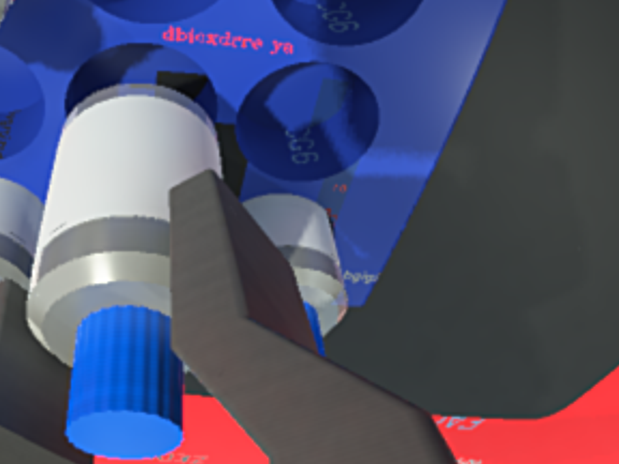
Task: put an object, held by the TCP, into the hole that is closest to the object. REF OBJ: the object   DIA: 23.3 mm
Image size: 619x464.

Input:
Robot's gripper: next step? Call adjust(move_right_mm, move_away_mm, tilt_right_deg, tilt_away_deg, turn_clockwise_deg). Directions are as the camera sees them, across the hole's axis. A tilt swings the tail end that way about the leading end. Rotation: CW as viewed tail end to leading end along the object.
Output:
adjust(0.0, 0.0, 0, 0, 0)
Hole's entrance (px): (141, 110)
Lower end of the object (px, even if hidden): (139, 142)
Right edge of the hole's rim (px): (217, 114)
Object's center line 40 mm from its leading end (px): (127, 374)
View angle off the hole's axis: 33 deg
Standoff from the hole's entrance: 9.0 mm
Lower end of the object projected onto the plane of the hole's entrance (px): (141, 110)
